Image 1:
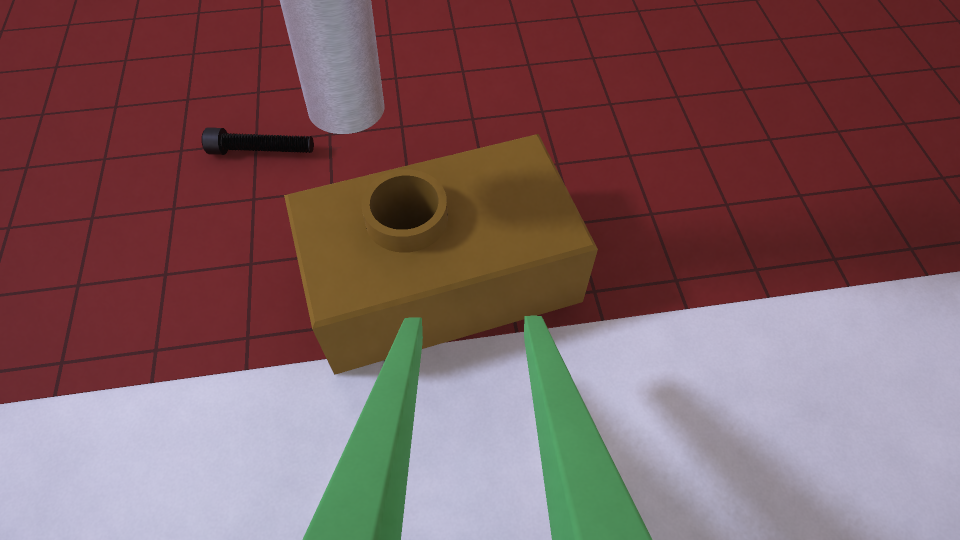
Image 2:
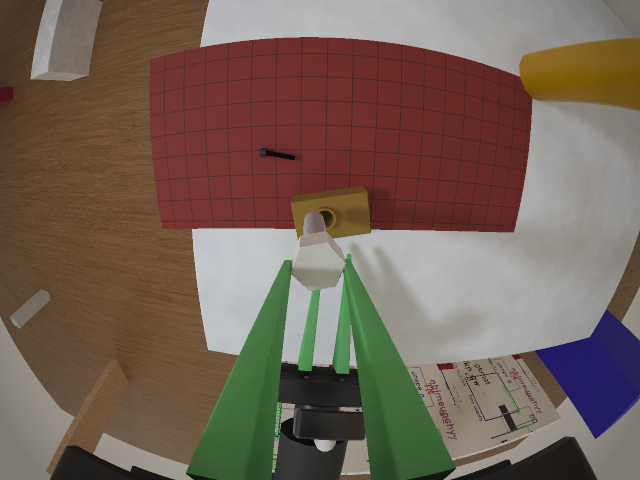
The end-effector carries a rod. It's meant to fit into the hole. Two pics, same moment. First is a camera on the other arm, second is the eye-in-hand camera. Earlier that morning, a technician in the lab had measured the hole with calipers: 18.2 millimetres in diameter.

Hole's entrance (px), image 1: [404, 201]
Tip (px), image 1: [346, 108]
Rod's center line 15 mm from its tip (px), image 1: [336, 52]
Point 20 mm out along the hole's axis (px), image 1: [396, 149]
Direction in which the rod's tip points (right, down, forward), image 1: [-0.02, 0.59, 0.81]
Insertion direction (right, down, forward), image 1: [0.00, 0.53, 0.85]
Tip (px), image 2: [314, 221]
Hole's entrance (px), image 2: [324, 219]
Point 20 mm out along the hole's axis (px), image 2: [325, 226]
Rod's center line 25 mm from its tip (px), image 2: [314, 229]
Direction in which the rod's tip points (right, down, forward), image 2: [-0.04, -0.33, 0.94]
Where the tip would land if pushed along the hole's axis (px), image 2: [314, 212]
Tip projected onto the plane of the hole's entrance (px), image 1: [364, 184]

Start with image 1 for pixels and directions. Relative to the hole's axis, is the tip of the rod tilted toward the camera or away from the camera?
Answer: Toward

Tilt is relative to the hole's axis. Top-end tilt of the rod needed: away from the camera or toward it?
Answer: The top end needs tilting 3.6° toward the camera.

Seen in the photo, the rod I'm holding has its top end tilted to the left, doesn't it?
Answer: No

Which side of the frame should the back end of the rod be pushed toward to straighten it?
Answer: Left

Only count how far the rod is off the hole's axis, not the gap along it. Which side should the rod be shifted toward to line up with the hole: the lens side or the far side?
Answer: the lens side

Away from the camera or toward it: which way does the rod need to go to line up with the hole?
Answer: toward
